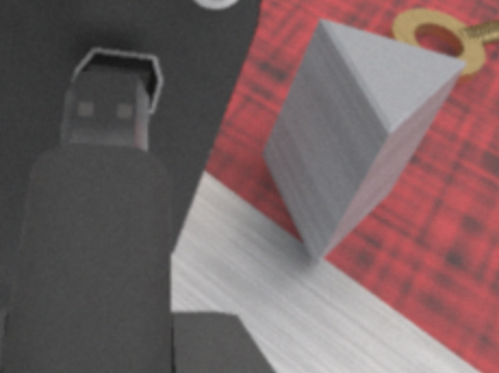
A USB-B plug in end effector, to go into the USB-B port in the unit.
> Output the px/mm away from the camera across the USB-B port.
6.9
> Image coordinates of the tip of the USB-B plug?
(107, 99)
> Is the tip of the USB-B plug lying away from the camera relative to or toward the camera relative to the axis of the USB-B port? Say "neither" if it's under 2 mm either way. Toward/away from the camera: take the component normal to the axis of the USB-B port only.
neither
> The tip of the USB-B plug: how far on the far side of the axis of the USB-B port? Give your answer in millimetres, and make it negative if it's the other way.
-0.9
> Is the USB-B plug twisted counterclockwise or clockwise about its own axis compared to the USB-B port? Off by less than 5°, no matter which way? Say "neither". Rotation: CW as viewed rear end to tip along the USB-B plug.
Counterclockwise
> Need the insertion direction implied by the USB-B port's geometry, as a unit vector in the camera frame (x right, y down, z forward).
[-0.02, -0.69, 0.72]
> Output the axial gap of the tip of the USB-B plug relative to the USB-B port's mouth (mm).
3.4 mm
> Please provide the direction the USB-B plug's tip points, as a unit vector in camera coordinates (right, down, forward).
[0.02, -0.60, 0.80]
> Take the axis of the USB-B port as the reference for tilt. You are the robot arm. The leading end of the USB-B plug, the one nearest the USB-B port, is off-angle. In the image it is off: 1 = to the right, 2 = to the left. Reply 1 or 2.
1
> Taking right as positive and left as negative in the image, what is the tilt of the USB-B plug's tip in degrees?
2°
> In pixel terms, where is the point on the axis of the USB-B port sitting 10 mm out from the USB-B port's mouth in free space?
(117, 157)
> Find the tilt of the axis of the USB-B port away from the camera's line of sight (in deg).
46°
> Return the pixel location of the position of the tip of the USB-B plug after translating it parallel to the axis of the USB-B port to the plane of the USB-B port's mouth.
(107, 74)
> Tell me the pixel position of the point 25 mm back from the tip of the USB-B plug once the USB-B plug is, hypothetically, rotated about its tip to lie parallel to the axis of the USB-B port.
(104, 332)
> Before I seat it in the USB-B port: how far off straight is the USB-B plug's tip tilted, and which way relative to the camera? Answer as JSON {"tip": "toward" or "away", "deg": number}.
{"tip": "away", "deg": 6}
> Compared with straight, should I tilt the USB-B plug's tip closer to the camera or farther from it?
Closer to the camera.
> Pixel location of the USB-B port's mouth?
(117, 81)
